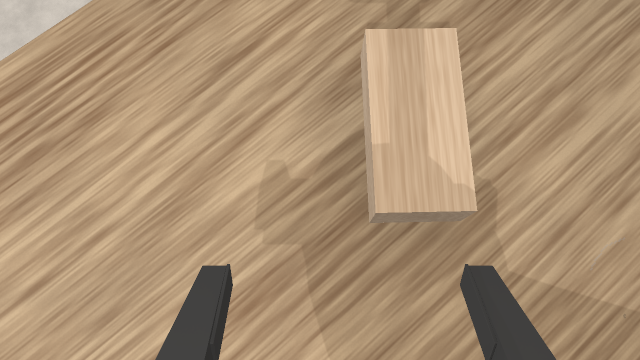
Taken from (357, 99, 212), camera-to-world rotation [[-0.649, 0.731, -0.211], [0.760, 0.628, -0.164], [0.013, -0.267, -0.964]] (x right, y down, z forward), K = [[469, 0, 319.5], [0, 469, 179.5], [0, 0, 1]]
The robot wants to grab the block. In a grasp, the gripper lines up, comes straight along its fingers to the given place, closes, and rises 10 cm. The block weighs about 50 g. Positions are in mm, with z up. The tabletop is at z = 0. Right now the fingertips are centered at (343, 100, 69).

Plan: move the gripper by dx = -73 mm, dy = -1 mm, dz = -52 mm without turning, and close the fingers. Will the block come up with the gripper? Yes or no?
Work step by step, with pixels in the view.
Open fingertips: (363, 153) and (519, 153)
Their height above the table: 17 mm
Way in: clear.
The fingers overlap it by 15 mm from their tips.
Width at the pads: 43 mm
Once gripped, the pads press on it about 5° from head-on.
Weight: about 50 g
Center of mass: (412, 125)
The pads can hold that.
Answer: Yes
